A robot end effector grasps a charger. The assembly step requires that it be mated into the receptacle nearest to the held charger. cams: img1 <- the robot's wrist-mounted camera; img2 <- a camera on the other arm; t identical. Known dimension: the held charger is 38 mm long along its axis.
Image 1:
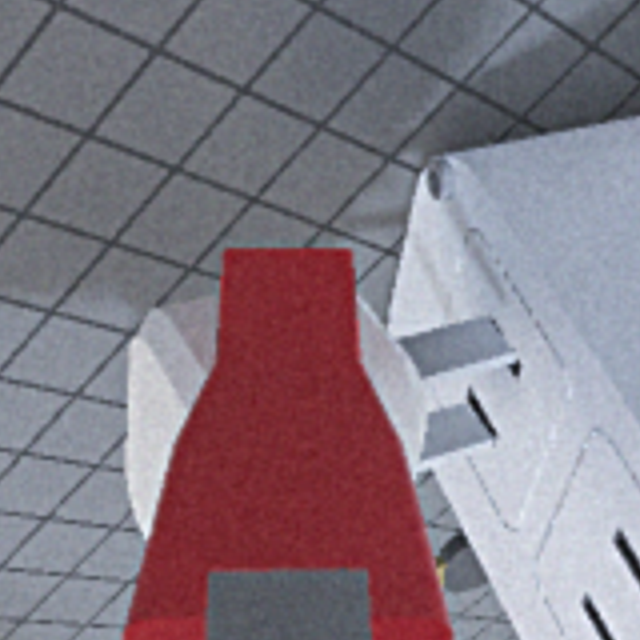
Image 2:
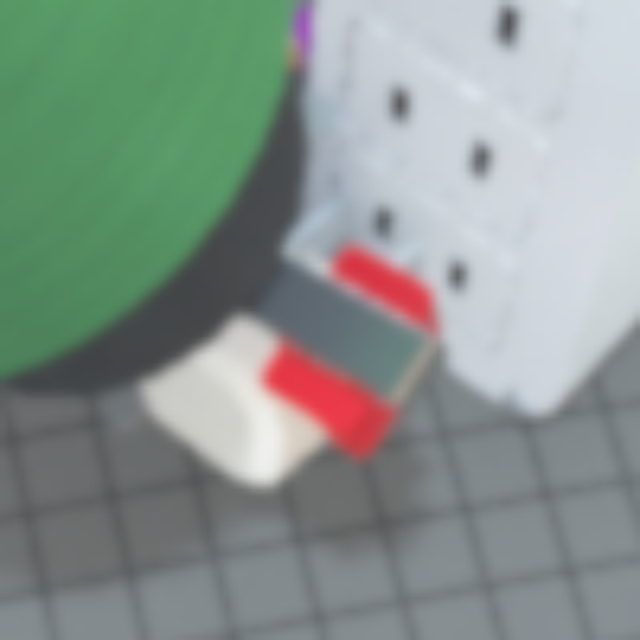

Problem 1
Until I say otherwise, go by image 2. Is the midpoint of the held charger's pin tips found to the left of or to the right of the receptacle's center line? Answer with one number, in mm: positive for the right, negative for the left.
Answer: -5
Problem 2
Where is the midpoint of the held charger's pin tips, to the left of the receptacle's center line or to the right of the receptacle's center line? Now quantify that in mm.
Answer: 5 mm left
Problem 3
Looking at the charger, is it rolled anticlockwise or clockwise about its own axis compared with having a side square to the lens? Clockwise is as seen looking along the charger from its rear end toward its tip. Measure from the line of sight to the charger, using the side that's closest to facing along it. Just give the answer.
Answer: anticlockwise
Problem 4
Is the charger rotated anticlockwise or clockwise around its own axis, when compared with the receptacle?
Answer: anticlockwise
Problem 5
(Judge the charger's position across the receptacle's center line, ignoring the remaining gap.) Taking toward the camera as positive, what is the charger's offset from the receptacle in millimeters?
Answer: 1 mm
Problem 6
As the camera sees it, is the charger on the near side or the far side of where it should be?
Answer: the near side
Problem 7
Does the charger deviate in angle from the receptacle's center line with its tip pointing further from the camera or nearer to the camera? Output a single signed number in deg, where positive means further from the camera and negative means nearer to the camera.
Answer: 3
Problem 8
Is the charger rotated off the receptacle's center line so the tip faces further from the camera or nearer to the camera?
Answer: further
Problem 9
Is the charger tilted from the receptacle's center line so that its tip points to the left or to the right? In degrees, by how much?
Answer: 6° right
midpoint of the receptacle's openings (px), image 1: [492, 383]
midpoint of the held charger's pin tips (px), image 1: [491, 382]
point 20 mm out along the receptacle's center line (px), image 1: [329, 425]
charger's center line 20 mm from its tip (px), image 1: [329, 428]
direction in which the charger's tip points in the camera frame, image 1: [0.89, -0.19, 0.42]
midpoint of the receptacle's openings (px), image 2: [420, 249]
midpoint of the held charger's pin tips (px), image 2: [386, 232]
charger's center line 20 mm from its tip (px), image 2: [281, 314]
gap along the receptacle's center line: 2 mm
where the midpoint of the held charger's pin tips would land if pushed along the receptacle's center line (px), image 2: [397, 221]
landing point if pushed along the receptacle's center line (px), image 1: [510, 377]
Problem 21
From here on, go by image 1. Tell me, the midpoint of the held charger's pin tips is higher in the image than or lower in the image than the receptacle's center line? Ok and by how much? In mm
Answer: 0 mm
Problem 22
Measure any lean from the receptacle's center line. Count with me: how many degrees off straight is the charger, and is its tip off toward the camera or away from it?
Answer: 6 degrees, away from the camera.
